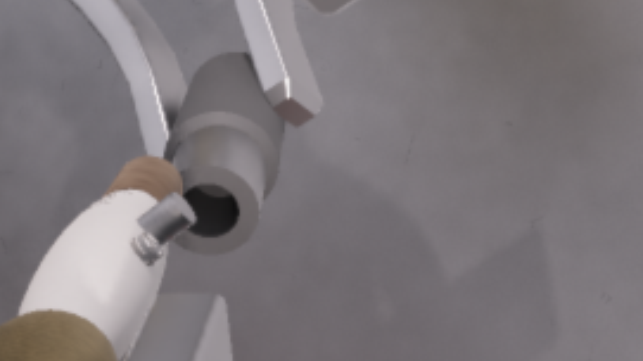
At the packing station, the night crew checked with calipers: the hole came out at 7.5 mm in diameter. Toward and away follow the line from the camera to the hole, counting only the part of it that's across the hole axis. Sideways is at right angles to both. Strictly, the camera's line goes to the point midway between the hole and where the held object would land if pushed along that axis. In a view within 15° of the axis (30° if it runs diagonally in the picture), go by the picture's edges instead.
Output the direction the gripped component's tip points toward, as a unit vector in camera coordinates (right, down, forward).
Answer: [-0.11, -0.23, 0.97]
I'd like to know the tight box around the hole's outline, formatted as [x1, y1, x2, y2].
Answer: [178, 183, 239, 237]
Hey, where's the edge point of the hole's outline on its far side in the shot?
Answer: [200, 236]
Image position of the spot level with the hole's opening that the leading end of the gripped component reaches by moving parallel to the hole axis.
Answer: [168, 141]
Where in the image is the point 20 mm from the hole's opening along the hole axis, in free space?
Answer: [186, 294]
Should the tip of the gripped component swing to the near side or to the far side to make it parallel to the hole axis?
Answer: Near side
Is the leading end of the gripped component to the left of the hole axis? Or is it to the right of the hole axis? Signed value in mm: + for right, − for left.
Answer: -7.1
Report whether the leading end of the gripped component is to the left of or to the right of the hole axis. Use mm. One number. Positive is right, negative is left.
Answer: -7.1
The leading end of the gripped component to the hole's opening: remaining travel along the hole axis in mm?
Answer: 12.2 mm
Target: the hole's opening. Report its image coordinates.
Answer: [208, 211]
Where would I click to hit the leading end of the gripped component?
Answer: [151, 184]
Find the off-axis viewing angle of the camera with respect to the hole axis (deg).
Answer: 27
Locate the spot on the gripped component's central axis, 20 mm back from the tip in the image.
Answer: [121, 240]
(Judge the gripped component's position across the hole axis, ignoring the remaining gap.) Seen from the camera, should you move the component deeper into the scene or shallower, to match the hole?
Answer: Deeper
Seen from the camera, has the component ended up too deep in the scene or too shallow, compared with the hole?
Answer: Too shallow
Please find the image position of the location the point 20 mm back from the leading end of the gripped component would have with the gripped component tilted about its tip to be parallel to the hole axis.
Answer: [116, 274]
